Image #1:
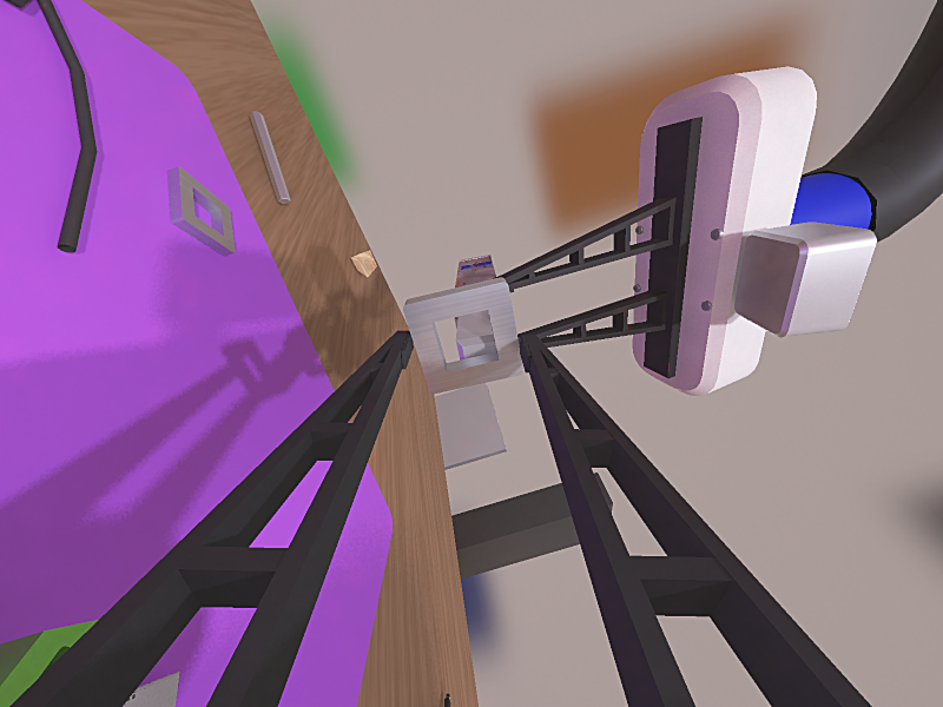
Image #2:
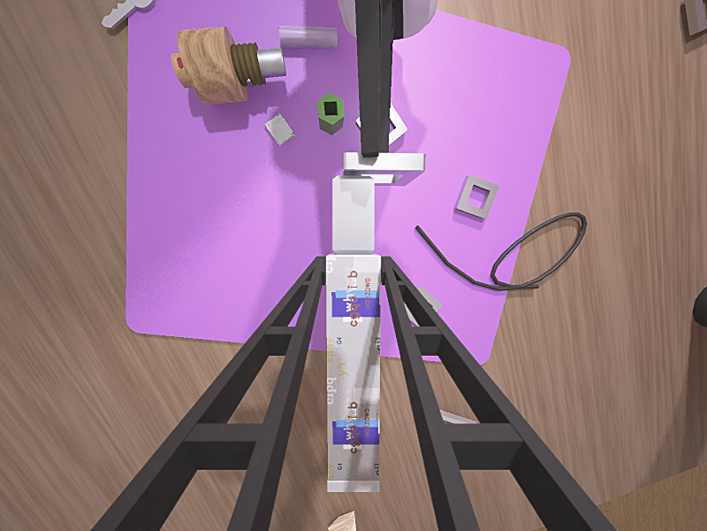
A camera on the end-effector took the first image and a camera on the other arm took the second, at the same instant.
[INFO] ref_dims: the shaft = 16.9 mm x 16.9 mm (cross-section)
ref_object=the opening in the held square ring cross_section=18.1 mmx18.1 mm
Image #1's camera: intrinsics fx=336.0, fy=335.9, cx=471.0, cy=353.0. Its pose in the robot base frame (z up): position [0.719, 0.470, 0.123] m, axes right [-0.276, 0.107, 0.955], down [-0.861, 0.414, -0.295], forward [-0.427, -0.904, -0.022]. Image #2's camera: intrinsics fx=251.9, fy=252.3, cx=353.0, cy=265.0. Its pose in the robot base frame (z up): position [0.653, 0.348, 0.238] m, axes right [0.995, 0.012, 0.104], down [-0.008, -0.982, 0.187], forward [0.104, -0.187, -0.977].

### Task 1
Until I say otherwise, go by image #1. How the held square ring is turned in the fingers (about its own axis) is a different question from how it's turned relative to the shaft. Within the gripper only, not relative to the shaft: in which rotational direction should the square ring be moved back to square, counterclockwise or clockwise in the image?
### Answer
Clockwise

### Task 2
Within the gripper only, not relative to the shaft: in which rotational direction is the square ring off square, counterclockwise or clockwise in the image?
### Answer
Counterclockwise

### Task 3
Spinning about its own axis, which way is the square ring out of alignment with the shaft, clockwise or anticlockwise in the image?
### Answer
It's out anticlockwise.

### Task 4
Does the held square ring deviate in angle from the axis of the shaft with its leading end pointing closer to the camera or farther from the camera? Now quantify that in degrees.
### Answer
0.6 deg farther

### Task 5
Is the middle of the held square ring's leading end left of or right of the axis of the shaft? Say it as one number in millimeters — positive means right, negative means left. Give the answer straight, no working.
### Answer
-6

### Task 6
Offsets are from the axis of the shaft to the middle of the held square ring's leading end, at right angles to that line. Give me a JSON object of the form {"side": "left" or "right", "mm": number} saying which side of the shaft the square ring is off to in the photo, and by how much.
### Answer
{"side": "left", "mm": 6}

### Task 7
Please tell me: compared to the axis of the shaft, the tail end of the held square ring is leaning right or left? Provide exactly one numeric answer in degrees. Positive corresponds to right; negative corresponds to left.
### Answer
3.0

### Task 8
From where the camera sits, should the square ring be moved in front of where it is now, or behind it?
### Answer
behind

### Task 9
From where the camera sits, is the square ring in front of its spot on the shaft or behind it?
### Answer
in front

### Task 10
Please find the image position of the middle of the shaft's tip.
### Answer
x=483, y=360

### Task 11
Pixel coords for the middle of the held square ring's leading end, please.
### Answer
x=465, y=334

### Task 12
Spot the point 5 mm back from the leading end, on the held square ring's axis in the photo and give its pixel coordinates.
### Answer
x=466, y=340

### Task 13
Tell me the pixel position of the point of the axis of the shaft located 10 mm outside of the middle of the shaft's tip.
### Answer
x=484, y=374

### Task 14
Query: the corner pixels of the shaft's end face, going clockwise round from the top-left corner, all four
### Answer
x=462, y=346, x=498, y=340, x=503, y=372, x=468, y=378

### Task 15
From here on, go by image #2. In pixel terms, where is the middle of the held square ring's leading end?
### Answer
x=378, y=179

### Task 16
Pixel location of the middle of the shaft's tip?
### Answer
x=353, y=179

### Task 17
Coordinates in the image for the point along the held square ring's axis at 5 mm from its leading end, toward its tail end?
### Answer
x=378, y=167

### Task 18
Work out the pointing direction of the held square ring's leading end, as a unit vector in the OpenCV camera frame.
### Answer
[0.00, 0.99, 0.13]

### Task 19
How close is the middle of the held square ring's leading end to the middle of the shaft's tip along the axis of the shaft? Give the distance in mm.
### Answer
1 mm

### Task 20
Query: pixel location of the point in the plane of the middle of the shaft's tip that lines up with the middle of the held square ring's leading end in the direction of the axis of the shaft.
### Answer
x=378, y=182

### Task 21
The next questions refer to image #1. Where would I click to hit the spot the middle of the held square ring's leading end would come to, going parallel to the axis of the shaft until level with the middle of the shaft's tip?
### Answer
x=465, y=332
